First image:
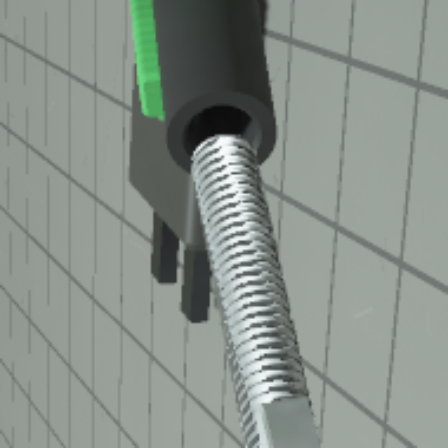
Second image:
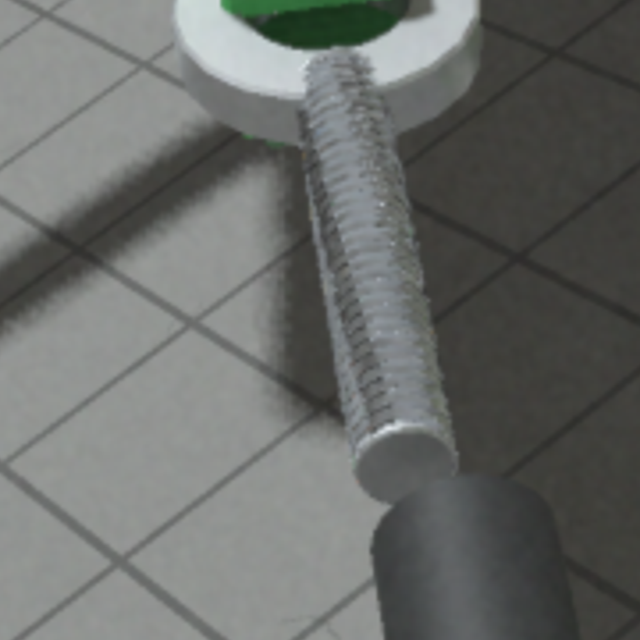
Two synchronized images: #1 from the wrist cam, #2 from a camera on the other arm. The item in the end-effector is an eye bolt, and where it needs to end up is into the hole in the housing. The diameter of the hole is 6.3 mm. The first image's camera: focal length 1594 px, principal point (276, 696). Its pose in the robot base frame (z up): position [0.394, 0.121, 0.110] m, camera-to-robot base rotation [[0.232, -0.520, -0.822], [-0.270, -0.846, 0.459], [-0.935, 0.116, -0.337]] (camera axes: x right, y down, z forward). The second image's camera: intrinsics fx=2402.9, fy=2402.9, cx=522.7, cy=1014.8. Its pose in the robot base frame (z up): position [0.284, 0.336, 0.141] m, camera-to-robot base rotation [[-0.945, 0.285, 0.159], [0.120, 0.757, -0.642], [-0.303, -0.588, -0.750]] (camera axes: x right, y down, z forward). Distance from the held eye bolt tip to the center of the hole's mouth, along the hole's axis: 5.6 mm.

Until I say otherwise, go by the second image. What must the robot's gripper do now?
Tilt the eye bolt's tail end 3° toward the camera, pivoting on its tip. Move the eye bolt 2.4 mm right. Then slide it straight in.
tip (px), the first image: (223, 158)
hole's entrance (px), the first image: (222, 137)
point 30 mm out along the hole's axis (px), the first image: (254, 388)
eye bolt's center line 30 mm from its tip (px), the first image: (277, 420)
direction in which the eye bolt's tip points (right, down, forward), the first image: [-0.16, -0.86, 0.49]
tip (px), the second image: (406, 469)
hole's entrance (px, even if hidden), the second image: (464, 542)
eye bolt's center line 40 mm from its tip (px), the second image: (329, 34)
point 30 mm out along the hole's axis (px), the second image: (395, 168)
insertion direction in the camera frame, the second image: [0.15, 0.85, -0.50]
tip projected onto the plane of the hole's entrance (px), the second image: (419, 545)
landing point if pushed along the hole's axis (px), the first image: (218, 115)
